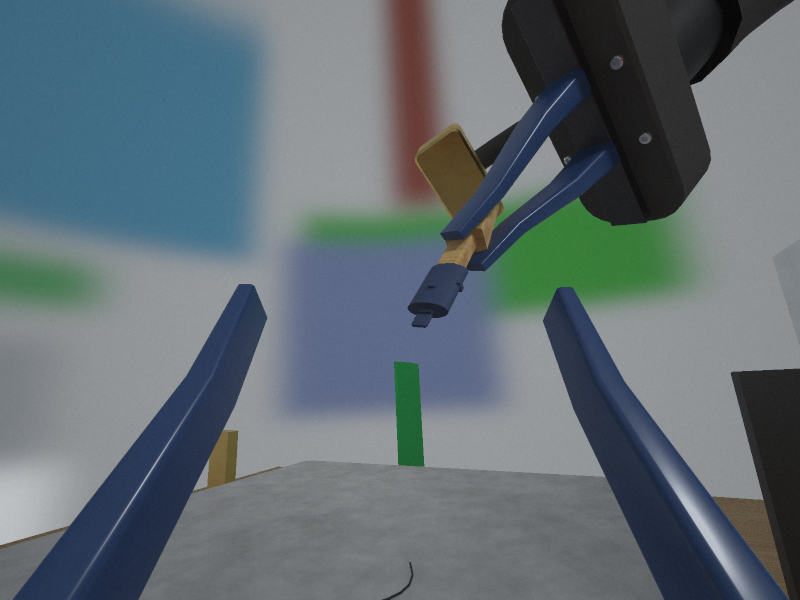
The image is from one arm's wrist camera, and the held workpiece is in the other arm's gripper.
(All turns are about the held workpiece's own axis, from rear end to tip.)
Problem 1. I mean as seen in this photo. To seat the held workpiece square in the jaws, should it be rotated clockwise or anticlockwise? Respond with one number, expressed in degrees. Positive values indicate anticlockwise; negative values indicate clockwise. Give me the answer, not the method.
+18
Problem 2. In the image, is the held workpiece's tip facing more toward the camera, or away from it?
toward
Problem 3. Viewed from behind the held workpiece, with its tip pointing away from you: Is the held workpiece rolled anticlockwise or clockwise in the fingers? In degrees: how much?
18° anticlockwise
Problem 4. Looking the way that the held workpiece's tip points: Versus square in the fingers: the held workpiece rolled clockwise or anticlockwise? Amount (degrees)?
18° anticlockwise
